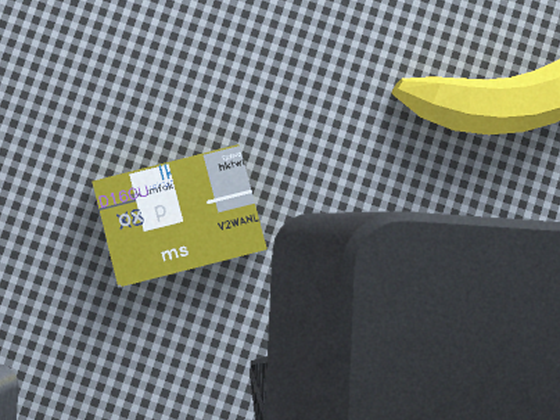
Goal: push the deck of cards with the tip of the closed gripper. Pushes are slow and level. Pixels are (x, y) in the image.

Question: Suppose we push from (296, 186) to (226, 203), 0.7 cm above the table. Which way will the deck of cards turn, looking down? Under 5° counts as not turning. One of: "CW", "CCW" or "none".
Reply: none

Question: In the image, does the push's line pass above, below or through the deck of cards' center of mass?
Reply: Through it

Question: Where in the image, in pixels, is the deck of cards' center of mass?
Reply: (177, 215)

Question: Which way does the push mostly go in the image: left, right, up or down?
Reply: left
